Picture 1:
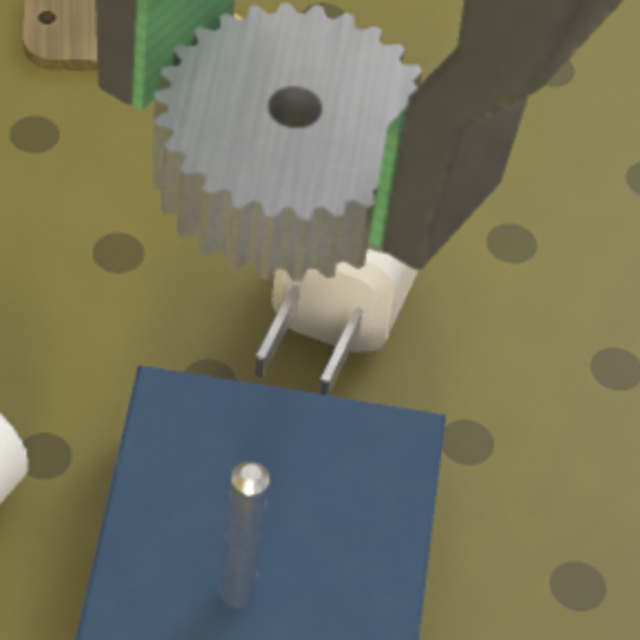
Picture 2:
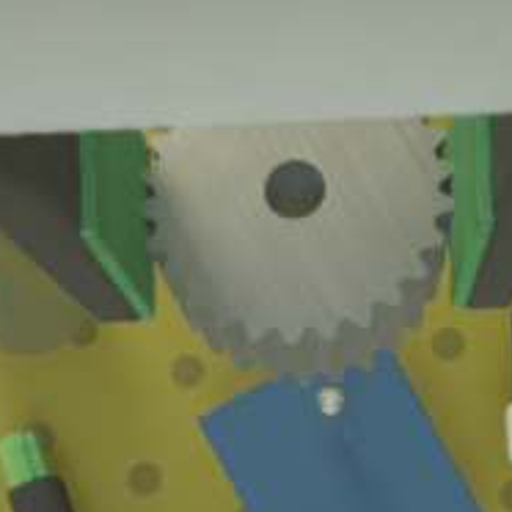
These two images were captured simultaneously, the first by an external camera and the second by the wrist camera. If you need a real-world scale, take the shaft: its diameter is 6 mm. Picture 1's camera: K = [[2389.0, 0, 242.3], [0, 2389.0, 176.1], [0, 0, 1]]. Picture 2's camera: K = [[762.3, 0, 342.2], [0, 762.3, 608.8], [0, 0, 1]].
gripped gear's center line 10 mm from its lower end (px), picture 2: x=298, y=206
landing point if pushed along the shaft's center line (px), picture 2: x=334, y=408
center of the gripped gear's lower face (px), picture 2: x=306, y=251
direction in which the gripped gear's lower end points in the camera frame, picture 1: [-0.05, 0.62, 0.78]
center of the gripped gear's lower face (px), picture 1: x=288, y=170
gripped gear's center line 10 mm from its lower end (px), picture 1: x=293, y=123
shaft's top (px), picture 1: x=251, y=472
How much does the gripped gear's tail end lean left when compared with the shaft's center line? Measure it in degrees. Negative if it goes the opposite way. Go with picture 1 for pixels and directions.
0
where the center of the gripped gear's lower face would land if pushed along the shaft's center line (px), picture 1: x=254, y=460
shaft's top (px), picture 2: x=329, y=398
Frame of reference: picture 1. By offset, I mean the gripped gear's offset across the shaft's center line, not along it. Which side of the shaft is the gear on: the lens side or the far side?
the far side
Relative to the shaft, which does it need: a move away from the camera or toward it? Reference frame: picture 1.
toward
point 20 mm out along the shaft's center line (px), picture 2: x=324, y=367
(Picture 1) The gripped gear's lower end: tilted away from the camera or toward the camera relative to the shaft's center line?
away
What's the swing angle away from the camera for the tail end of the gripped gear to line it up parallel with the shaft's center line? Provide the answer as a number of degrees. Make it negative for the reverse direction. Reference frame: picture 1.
2
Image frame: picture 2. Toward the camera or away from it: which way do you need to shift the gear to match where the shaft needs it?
Away
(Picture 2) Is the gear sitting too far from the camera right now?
No
